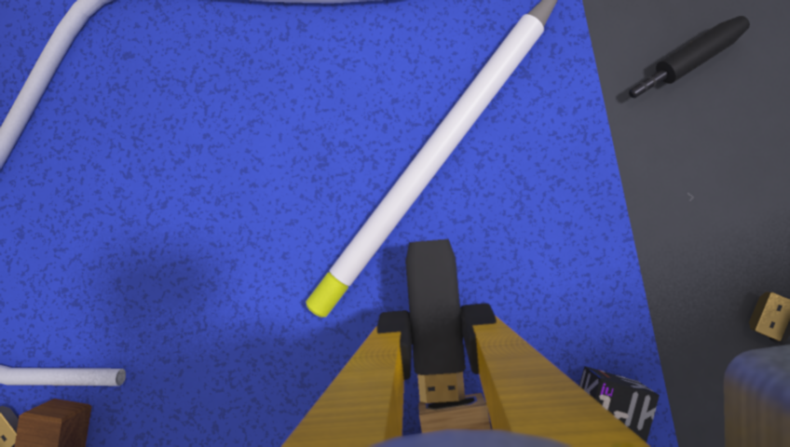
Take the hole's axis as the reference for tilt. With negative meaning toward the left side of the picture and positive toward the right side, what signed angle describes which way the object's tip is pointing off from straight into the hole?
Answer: -4°
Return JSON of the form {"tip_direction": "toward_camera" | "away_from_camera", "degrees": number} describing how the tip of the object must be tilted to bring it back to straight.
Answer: {"tip_direction": "away_from_camera", "degrees": 4}
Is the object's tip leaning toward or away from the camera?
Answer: It's leaning toward the camera.
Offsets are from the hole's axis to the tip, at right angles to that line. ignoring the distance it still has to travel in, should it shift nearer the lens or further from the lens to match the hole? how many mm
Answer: nearer the lens, 1.6 mm
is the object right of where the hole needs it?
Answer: no
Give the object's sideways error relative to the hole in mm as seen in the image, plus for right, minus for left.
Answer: -2.6 mm
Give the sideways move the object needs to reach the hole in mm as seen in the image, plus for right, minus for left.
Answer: +2.6 mm
